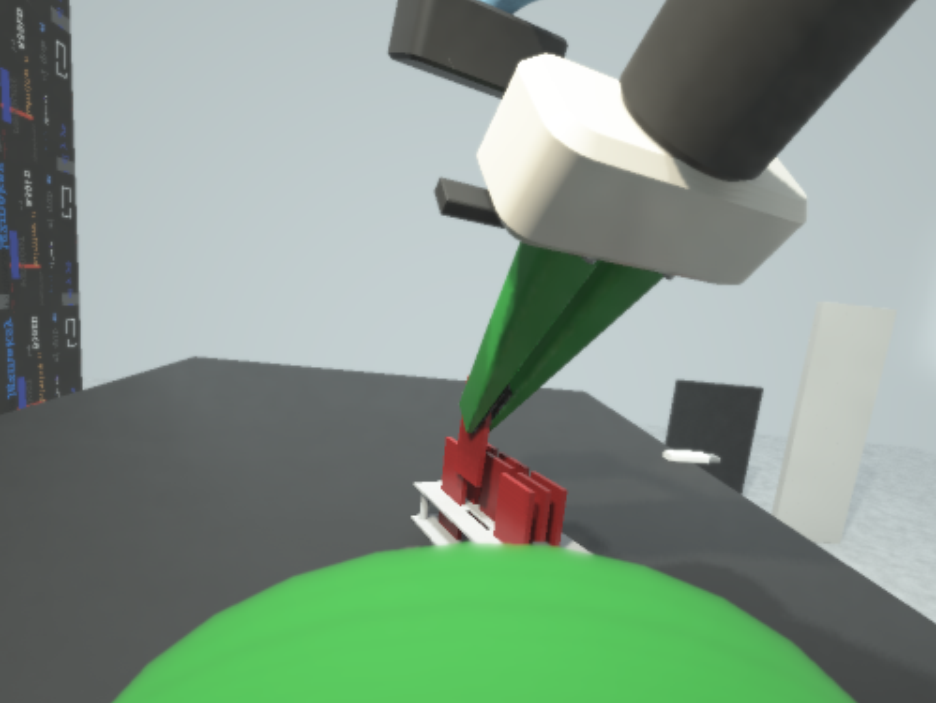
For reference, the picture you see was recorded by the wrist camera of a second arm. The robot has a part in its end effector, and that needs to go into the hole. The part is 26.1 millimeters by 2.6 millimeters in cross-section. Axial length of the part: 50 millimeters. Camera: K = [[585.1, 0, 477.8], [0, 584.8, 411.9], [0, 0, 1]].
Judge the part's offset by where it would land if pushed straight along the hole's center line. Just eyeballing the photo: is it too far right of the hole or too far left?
It's too far left.
